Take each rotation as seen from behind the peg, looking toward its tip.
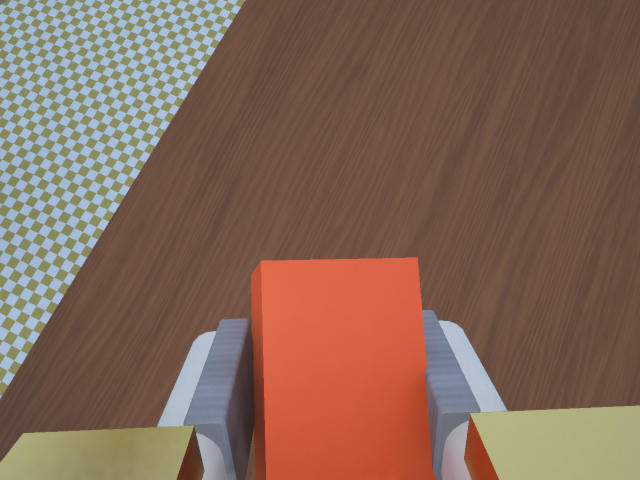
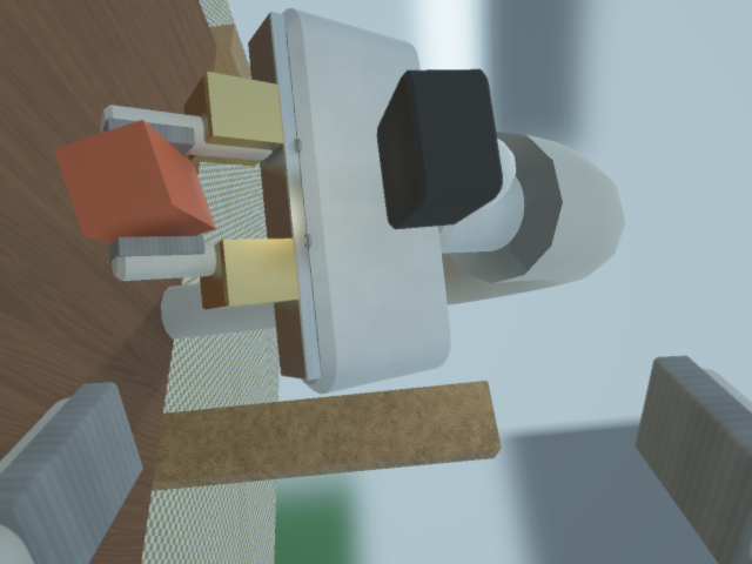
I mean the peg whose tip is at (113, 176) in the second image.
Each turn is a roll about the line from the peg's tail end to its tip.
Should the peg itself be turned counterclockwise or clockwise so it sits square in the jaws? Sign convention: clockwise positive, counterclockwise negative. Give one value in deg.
-14
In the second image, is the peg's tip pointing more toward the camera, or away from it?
Toward
